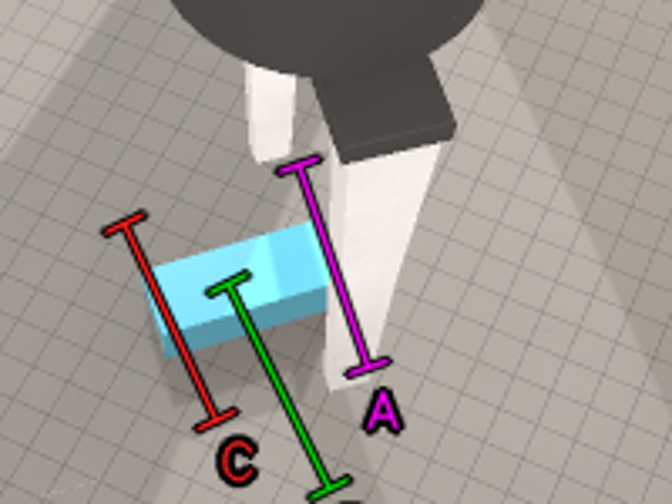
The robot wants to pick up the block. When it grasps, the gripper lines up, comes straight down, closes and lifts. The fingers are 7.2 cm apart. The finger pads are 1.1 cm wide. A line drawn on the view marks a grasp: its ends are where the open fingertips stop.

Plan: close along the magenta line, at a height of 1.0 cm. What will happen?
It's held firmly, and lifts cleanly.
